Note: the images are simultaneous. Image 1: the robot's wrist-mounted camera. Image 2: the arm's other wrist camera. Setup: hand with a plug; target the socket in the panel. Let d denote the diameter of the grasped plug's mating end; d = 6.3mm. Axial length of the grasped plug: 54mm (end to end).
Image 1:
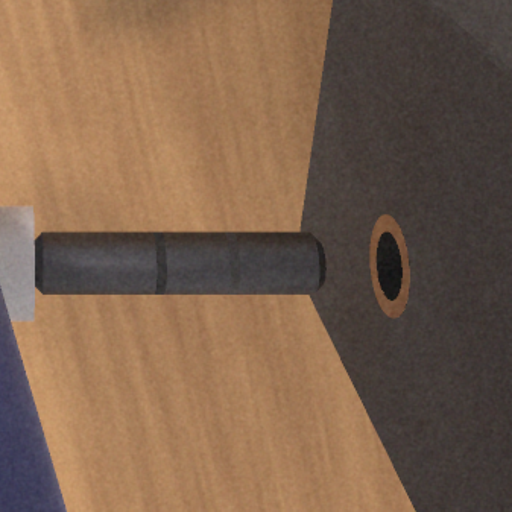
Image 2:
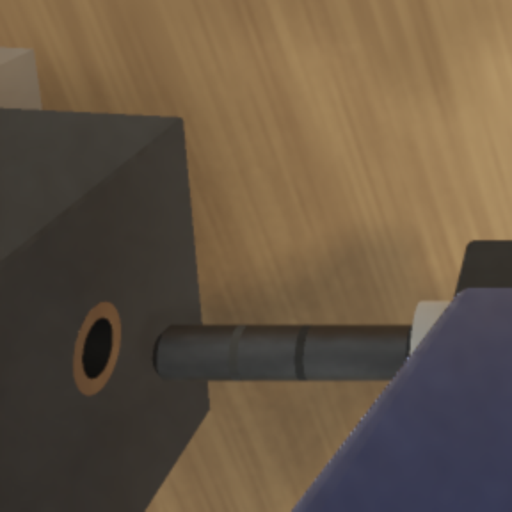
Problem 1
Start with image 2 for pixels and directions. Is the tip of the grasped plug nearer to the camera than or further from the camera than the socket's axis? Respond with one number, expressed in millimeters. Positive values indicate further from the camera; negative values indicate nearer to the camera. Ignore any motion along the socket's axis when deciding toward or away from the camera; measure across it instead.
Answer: 0
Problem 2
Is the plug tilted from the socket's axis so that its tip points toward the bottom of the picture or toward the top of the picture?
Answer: down
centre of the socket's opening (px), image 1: (389, 265)
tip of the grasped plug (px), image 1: (320, 263)
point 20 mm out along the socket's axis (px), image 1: (200, 262)
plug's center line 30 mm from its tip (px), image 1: (33, 263)
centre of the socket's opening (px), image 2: (97, 347)
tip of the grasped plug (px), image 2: (160, 352)
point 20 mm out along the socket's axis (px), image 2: (268, 357)
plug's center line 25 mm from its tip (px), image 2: (375, 352)
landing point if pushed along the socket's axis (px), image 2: (98, 349)
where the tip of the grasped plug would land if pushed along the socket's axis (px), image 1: (389, 264)
